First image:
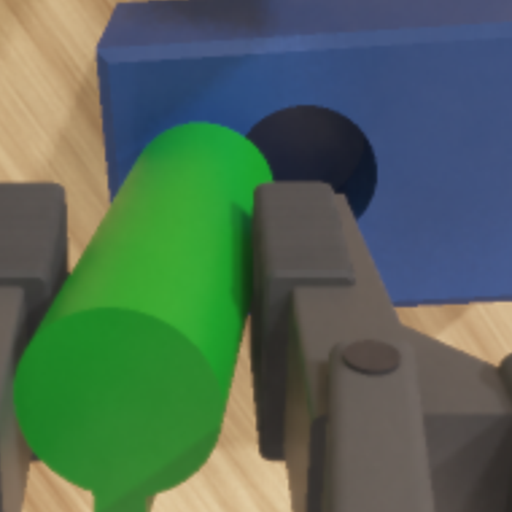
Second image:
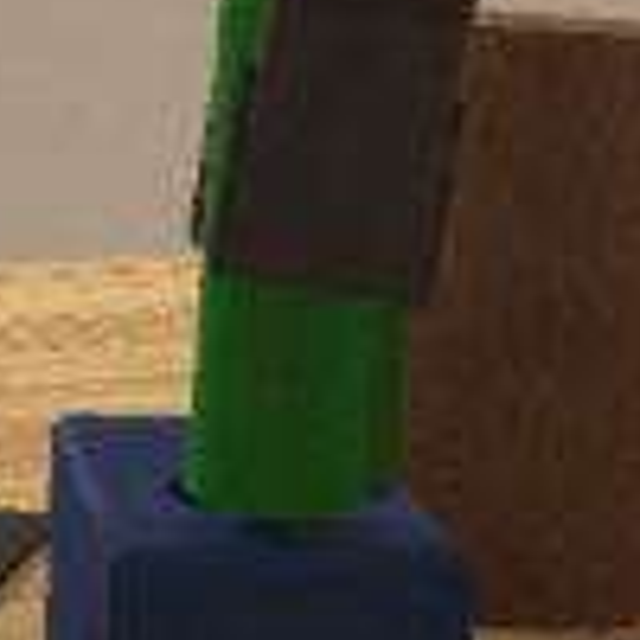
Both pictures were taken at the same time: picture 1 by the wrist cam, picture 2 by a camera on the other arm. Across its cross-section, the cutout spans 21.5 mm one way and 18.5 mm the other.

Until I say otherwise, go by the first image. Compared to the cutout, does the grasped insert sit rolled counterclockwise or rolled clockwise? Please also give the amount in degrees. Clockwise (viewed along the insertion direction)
clockwise, 4°

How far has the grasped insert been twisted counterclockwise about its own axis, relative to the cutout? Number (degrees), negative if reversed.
-4

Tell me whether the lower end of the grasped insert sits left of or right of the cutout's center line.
left

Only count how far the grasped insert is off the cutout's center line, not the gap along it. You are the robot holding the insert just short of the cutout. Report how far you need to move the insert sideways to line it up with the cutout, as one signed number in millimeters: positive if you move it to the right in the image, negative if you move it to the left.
+13 mm

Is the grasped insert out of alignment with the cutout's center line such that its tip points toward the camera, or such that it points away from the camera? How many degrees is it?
0°

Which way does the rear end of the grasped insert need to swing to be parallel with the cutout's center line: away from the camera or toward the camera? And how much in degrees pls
0°

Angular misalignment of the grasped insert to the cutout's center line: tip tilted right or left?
right

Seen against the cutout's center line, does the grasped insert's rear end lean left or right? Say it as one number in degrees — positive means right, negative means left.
-6
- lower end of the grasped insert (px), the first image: (202, 192)
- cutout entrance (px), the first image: (304, 175)
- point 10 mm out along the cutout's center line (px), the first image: (309, 200)
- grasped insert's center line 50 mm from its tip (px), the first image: (130, 370)
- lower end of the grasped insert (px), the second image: (273, 491)
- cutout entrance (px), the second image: (249, 494)
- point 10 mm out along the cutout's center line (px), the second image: (253, 403)
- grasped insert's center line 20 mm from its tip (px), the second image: (287, 305)
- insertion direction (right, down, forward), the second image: [-0.06, 0.98, 0.18]
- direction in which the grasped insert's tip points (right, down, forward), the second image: [-0.09, 0.96, 0.28]
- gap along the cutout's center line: 3 mm
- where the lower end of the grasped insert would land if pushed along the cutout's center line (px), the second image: (272, 522)
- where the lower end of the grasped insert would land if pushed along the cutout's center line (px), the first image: (202, 184)

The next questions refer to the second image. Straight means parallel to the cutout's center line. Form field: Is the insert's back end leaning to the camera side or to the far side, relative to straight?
The back end leans 6° to the camera side.

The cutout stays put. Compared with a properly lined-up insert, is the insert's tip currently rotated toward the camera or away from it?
The tip is rotated 6° away from the camera.
